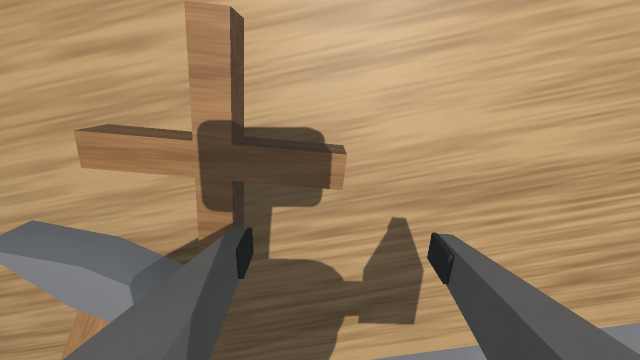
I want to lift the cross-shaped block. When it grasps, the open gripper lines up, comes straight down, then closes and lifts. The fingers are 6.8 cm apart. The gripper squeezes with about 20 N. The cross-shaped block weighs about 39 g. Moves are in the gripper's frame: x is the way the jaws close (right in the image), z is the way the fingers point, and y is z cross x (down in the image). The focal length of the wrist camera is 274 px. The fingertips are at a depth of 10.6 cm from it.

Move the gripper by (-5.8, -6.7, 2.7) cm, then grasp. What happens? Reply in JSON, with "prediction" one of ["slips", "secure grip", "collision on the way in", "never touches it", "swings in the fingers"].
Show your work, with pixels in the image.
Open fingertips: (114, 53) and (286, 58)
Their height above the table: 1.1 cm
Way in: clear.
The fingers overlap it by 0.8 cm from their tips.
Width at the pads: 1.5 cm
Once gripped, the pads press on it head-on.
Weight: about 39 g
Center of mass: (220, 155), 4.1 cm horizontally from the middle of where it's gripped
The pads can hold that.
Answer: {"prediction": "secure grip"}
